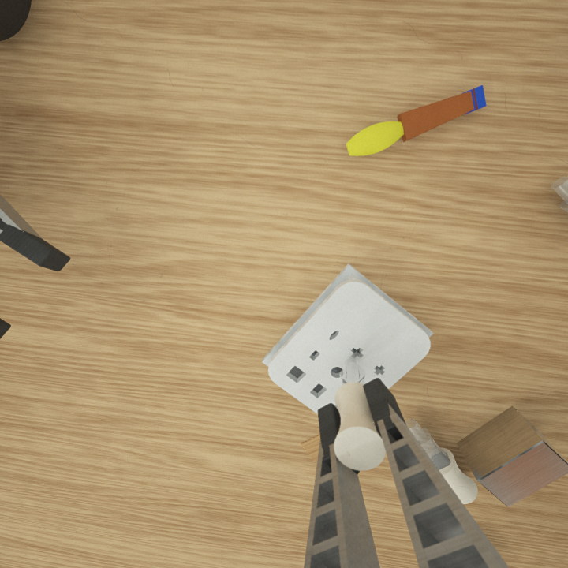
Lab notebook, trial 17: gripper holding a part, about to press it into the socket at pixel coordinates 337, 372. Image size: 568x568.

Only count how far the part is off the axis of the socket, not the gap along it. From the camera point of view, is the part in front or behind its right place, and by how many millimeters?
In front, 7 mm

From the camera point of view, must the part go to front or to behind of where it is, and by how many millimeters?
To behind, 7 mm

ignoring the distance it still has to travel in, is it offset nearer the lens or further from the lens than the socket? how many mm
nearer the lens, 7 mm

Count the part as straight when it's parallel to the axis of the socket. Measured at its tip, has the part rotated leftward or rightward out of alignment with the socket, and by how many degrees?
Rightward, 3°

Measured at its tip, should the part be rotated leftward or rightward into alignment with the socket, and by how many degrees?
Leftward, 3°

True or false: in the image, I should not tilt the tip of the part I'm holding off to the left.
False

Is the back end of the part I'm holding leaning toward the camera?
Yes.

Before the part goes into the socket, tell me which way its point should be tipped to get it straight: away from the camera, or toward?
Toward

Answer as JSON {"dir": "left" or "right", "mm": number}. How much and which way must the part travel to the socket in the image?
{"dir": "left", "mm": 9}

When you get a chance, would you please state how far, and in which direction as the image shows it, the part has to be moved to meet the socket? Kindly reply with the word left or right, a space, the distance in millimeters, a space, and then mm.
left 9 mm

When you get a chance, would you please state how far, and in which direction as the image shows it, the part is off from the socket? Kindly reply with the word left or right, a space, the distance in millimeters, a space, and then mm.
right 9 mm
